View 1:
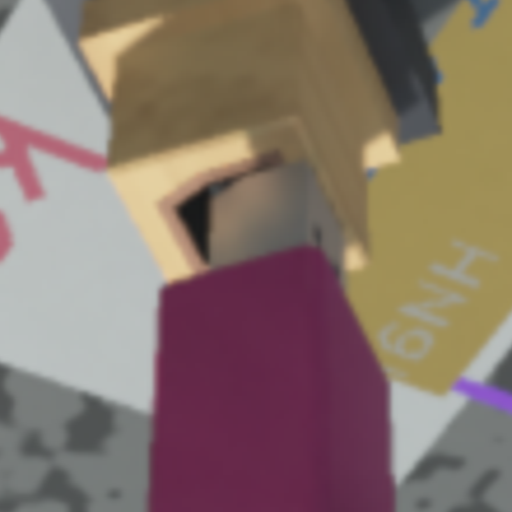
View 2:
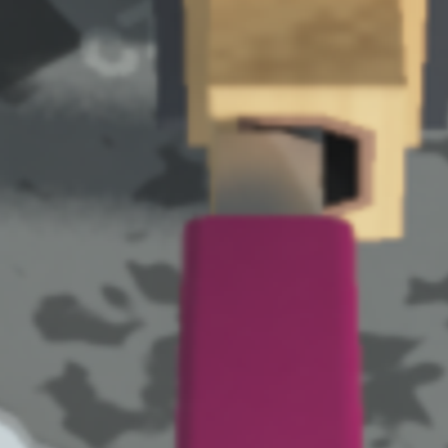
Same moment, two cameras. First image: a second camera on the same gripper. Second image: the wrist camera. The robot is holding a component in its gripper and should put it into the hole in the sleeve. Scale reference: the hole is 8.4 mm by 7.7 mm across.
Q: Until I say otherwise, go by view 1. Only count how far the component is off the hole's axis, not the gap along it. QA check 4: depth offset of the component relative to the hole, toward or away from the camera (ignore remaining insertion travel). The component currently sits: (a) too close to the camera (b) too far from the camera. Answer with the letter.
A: a

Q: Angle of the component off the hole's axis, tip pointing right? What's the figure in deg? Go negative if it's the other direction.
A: 0.0

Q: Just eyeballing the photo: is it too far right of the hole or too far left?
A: It's too far right.

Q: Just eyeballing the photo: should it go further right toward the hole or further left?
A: It should go further left.
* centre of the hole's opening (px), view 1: (239, 221)
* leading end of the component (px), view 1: (276, 212)
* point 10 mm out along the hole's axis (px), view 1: (238, 323)
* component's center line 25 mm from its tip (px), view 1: (275, 484)
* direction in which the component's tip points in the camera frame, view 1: [0.00, -0.62, 0.79]
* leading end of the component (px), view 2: (268, 171)
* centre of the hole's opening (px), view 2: (306, 168)
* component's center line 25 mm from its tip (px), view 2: (268, 433)
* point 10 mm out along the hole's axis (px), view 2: (308, 266)
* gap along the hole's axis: 0 mm
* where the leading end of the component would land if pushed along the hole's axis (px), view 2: (268, 170)
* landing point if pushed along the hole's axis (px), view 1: (276, 210)
